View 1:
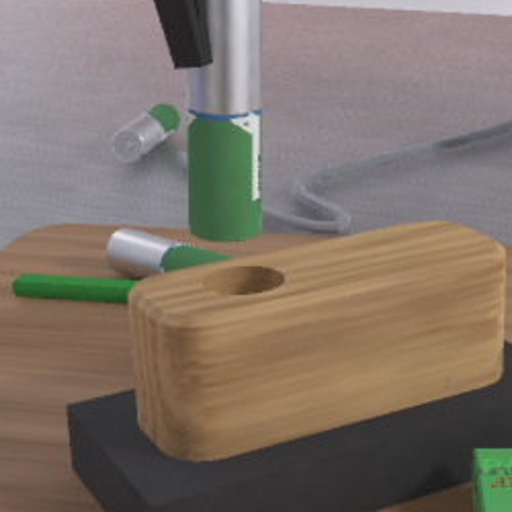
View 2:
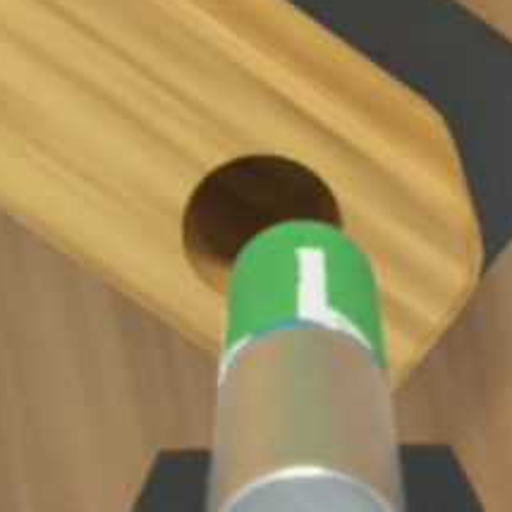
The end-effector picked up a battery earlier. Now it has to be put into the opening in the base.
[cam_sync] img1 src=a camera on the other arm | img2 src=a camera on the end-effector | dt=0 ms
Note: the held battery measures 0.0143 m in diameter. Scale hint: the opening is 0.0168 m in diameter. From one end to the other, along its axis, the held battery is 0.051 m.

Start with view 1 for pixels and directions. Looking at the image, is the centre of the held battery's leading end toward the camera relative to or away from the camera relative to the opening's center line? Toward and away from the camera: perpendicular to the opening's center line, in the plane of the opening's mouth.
Toward

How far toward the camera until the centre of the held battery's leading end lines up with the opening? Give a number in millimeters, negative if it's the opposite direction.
-2.8

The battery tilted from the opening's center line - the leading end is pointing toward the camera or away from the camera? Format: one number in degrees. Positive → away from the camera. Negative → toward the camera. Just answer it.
1

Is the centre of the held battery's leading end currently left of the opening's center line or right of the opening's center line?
Left

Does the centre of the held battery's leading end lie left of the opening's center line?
Yes

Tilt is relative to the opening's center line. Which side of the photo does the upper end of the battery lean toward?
The right.

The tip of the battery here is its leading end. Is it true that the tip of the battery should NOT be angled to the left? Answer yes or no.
yes

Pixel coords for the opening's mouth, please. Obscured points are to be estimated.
(243, 279)

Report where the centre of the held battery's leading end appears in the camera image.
(225, 231)

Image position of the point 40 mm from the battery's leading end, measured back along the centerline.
(223, 27)

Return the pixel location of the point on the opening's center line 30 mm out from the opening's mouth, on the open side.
(237, 135)

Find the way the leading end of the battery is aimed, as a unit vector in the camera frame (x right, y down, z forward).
[-0.01, 0.94, 0.35]

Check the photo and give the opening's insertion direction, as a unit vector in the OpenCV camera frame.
[0.03, 0.94, 0.34]

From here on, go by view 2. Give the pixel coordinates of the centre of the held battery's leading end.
(302, 290)

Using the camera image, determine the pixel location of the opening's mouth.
(262, 231)

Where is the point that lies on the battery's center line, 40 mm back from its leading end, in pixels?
(305, 497)

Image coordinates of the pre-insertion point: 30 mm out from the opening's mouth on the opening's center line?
(257, 366)

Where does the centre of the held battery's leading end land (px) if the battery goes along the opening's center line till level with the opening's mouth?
(301, 244)

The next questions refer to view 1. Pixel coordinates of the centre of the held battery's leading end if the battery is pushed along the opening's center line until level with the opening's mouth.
(228, 285)
